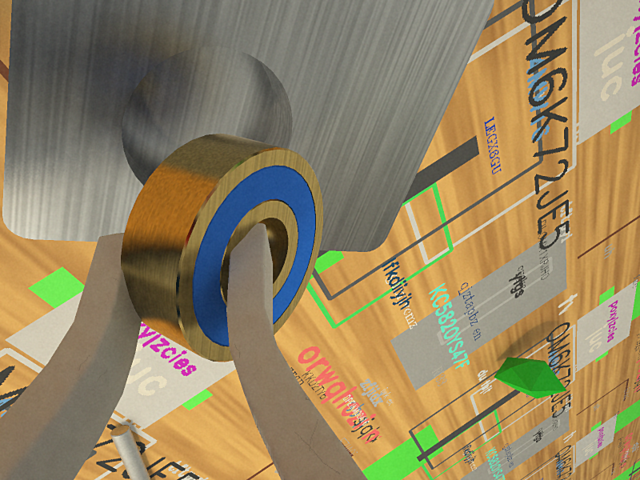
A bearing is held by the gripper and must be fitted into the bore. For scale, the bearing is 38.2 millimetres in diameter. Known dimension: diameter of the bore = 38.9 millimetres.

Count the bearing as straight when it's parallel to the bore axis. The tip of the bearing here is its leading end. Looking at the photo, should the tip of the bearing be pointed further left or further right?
It should be pointed further right.
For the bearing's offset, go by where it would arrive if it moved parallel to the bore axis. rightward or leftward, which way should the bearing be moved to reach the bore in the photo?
rightward
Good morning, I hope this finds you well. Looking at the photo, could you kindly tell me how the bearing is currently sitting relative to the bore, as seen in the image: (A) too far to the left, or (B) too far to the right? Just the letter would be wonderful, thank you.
A
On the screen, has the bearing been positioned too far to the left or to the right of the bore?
It has been positioned too far to the left.
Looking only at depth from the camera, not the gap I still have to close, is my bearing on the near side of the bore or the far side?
It's on the far side.
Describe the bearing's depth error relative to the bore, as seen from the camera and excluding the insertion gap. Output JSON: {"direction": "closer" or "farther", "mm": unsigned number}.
{"direction": "farther", "mm": 2.6}
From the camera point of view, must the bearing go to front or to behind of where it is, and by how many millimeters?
To front, 2.6 mm
